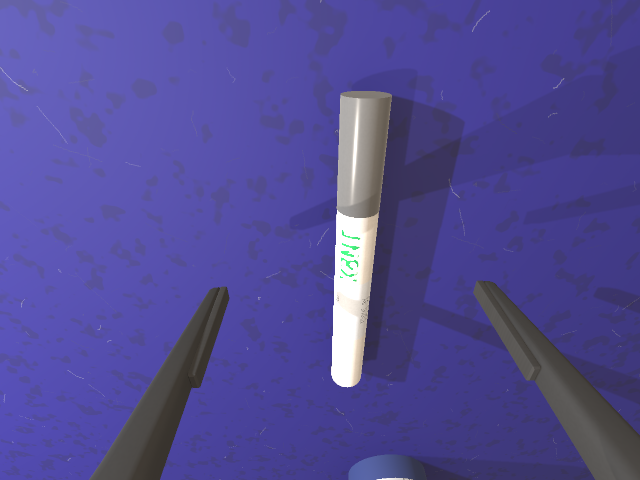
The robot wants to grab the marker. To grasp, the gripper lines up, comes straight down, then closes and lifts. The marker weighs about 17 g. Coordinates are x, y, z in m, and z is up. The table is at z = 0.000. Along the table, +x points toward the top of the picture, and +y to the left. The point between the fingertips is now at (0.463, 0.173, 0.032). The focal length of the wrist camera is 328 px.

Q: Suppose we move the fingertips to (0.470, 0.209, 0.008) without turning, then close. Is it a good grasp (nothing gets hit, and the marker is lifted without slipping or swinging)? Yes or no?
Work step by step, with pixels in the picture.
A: Open fingertips: (150, 238) and (364, 232)
Their height above the table: 0.008 m
Way in: a finger hits the marker at (368, 237).
Answer: No
